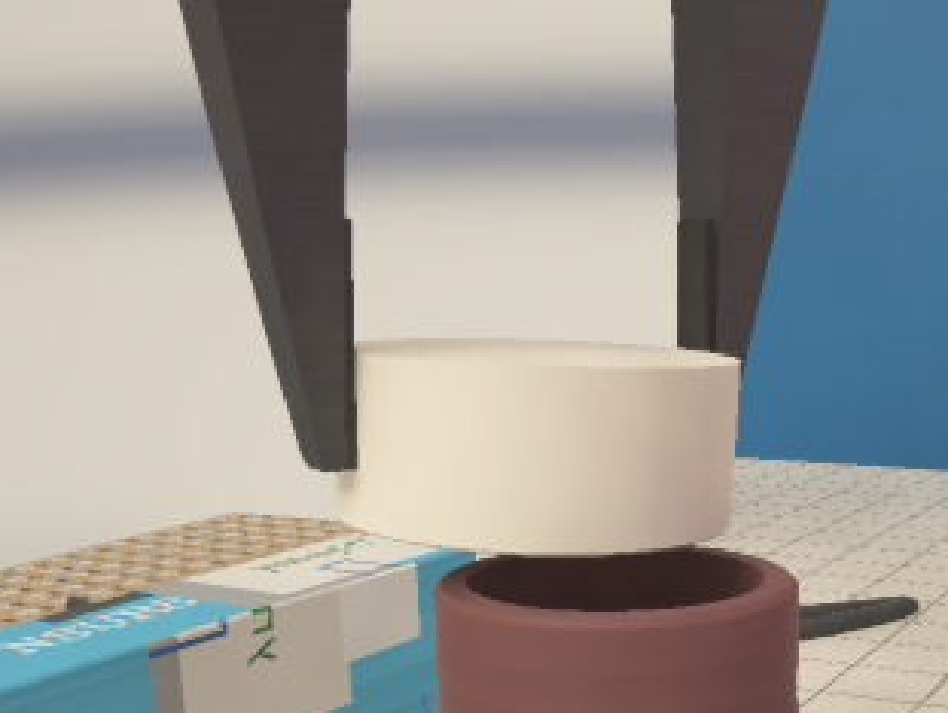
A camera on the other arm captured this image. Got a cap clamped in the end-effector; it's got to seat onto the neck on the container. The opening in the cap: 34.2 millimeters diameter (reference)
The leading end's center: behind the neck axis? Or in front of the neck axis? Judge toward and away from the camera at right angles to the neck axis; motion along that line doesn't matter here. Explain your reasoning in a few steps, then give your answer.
Leading end at [532, 515], neck at [615, 576]
Gap along the axis ≈ 3.9 mm
Pushed straight on, it lands at [533, 553]
Its miss has a component of 24.4 px away from the viewer
Scale that way ≈ 2.15 px/mm
Offset = 24.4 / 2.15 = 11.3 mm
Final answer: behind
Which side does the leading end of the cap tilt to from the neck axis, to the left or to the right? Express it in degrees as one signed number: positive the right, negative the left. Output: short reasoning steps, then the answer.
Leading end at [532, 515]
10 mm back along its center line: [536, 413]
If it were straight, that would be at [530, 413]
The difference has a component of 6.2 px to the right
At about 10.31 px/mm, that's 6.2 / 10.31 = 0.6 mm
Its rear end leans asin(0.6 / 10) = 3° that way, so its leading end points to the left
Final answer: -3
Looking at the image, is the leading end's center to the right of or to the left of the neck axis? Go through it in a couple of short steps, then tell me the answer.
Leading end at [532, 515], neck at [615, 576]
Gap along the axis ≈ 3.9 mm
Pushed straight on, it lands at [533, 553]
Its miss has a component of 81.1 px to the left
Scale that way ≈ 10.55 px/mm
Offset = 81.1 / 10.55 = 7.7 mm
Final answer: left
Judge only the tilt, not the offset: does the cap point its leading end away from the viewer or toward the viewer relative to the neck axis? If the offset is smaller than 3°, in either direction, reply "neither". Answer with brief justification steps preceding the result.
If it were straight, the cap would be seen about 80° from end-on
It's seen about 80° from end-on
Its rear end leans 80 - 80 = 0°
Final answer: neither
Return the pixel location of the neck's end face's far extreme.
[610, 543]
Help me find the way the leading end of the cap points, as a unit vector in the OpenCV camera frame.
[-0.05, 0.97, 0.24]
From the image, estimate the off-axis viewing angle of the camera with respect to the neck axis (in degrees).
78
